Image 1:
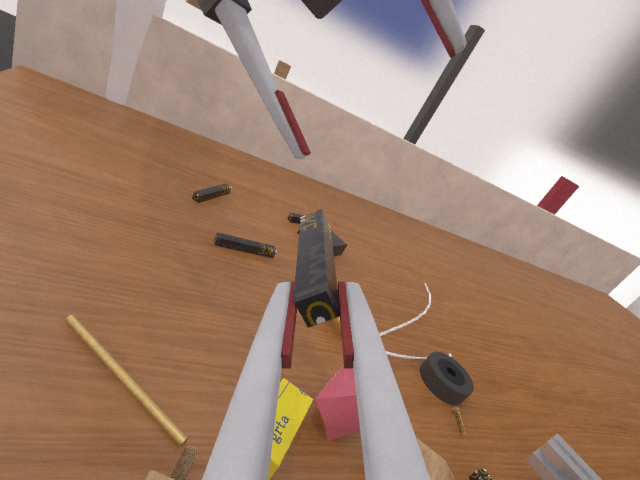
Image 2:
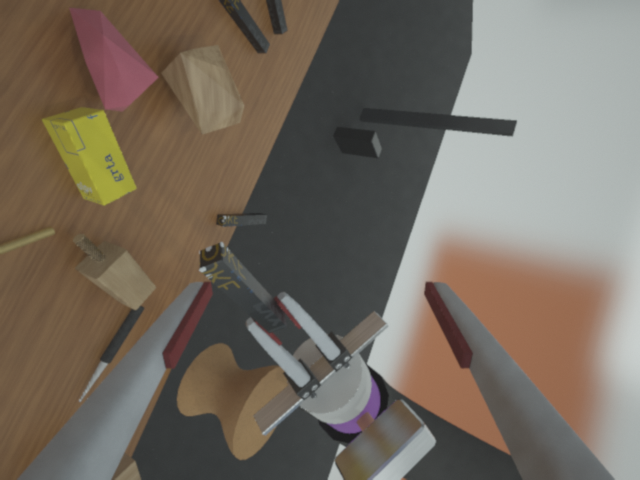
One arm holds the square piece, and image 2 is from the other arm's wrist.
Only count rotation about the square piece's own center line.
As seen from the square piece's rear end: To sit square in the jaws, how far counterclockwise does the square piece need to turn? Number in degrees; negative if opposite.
-22.8
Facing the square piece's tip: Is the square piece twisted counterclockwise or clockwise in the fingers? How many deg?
22.8° clockwise
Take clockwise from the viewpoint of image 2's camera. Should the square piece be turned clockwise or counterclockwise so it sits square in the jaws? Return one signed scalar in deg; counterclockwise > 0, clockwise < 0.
+22.8
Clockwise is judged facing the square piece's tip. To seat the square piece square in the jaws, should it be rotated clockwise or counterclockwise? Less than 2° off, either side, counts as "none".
counterclockwise
